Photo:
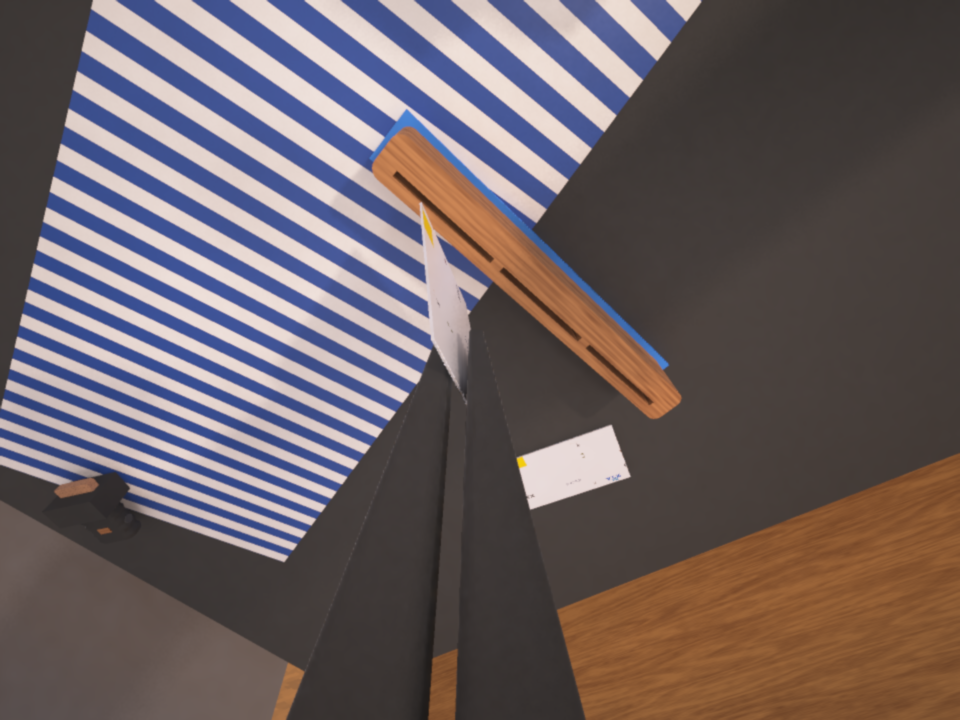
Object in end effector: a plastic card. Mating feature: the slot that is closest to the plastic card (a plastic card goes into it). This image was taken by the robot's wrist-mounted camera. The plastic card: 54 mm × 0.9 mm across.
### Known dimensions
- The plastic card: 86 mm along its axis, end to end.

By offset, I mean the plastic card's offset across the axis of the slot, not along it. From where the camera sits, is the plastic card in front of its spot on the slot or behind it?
behind
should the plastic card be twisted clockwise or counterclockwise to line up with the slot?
counterclockwise
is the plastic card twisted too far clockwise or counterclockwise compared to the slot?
clockwise
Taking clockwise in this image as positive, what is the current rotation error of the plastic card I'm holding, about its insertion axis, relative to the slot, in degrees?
+28°
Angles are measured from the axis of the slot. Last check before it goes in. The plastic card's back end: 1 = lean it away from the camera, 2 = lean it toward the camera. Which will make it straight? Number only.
2
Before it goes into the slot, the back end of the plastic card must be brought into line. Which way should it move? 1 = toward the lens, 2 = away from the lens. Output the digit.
1
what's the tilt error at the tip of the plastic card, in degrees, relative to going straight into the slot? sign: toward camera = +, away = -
+11°
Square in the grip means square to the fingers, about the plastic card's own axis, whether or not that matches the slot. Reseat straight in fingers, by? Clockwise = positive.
+18°
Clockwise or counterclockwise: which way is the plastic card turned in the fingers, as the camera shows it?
counterclockwise
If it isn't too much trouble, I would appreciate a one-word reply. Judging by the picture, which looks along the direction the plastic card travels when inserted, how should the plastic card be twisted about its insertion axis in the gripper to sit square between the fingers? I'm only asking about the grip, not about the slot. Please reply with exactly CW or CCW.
CW
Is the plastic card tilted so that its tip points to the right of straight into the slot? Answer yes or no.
no
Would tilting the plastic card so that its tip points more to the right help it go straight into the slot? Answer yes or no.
yes
